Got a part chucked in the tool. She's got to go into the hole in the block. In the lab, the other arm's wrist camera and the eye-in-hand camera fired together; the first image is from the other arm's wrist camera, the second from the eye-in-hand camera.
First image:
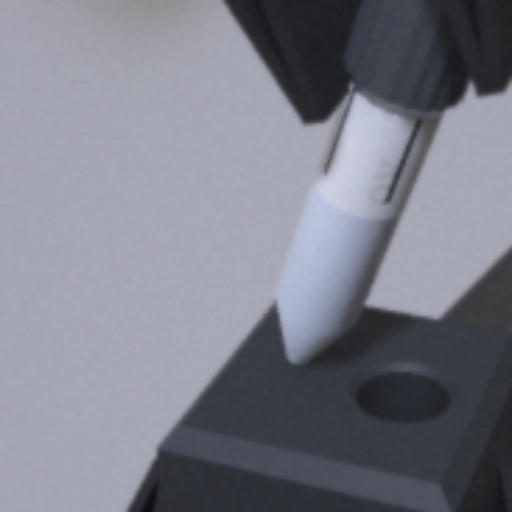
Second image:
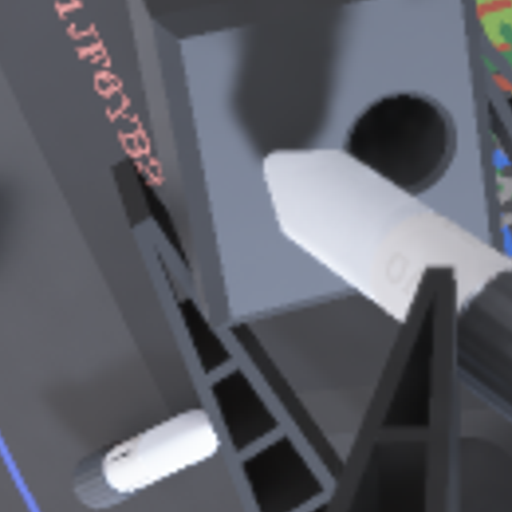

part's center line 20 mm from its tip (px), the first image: [343, 234]
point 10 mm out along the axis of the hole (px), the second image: [426, 181]

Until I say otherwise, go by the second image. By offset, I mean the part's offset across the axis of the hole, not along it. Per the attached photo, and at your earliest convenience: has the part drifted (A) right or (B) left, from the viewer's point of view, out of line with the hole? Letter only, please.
B
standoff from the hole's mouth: 0.6 mm

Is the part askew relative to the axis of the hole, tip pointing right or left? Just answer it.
left
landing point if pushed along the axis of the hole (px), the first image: [297, 361]
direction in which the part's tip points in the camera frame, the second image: [-0.62, -0.33, 0.71]
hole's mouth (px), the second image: [400, 145]
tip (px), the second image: [273, 163]
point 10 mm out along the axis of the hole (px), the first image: [407, 319]
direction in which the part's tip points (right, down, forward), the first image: [-0.27, 0.72, 0.64]
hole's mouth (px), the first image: [403, 391]
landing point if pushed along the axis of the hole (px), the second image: [272, 161]
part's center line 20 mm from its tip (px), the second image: [376, 236]
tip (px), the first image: [297, 357]

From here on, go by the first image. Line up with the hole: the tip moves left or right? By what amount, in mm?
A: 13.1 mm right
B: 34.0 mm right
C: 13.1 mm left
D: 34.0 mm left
A

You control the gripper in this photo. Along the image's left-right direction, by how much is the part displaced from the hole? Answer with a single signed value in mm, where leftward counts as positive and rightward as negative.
+13.1 mm

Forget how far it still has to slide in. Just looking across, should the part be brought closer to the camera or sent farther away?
closer

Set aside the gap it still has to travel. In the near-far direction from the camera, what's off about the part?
It's too far from the camera.
